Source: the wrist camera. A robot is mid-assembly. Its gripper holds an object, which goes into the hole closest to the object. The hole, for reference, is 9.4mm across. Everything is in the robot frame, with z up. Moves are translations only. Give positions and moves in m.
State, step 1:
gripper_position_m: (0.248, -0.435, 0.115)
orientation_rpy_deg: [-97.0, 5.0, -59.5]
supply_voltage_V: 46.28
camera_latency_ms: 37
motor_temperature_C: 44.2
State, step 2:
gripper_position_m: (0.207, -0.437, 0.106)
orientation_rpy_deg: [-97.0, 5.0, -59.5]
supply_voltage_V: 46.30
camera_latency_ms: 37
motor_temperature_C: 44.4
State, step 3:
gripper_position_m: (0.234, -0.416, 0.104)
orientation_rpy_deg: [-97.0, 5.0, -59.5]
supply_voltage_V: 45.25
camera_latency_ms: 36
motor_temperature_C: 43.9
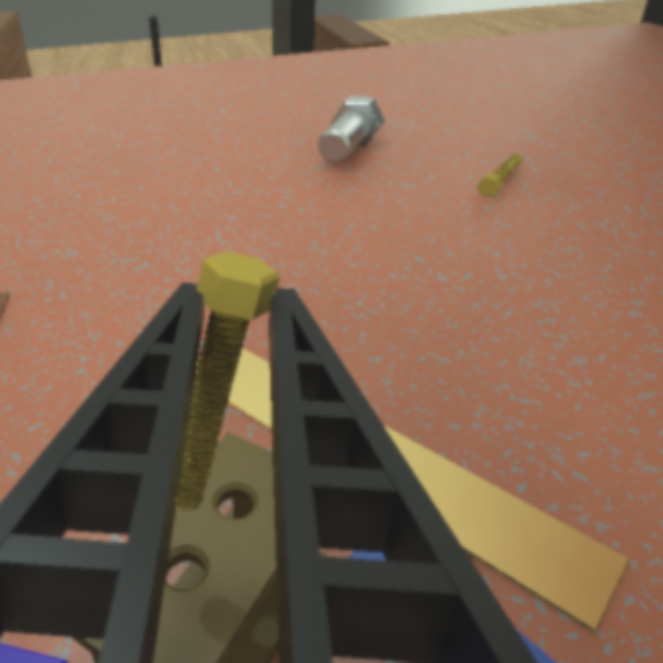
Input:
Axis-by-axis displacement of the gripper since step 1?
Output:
(-0.014, 0.019, -0.011)

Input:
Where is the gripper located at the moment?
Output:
(0.234, -0.416, 0.104)
